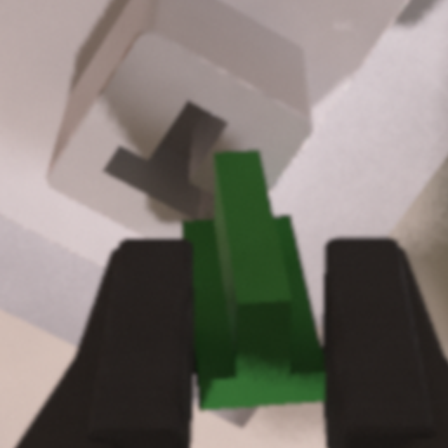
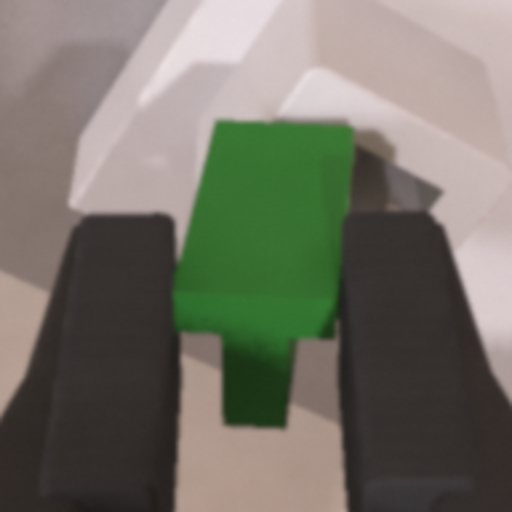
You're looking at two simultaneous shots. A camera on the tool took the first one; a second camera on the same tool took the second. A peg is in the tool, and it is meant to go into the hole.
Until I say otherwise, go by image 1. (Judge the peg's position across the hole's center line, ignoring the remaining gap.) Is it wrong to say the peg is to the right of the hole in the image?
No
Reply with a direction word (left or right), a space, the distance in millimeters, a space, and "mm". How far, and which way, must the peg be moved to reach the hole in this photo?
left 8.2 mm
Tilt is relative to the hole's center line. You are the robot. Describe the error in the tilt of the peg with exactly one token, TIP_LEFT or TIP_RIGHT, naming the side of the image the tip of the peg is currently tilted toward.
TIP_LEFT
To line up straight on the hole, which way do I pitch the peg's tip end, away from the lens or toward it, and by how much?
Away from the lens, 3°
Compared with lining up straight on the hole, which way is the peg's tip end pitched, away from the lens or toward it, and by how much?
Toward the lens, 3°
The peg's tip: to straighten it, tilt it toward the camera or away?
Away, by 3°.
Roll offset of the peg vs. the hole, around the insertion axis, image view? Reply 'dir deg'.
ccw 31
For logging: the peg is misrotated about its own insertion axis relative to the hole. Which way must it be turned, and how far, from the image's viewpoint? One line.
clockwise 31 degrees
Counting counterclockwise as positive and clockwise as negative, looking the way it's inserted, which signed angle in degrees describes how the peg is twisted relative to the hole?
31°
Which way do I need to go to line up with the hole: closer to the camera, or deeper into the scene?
Closer to the camera.
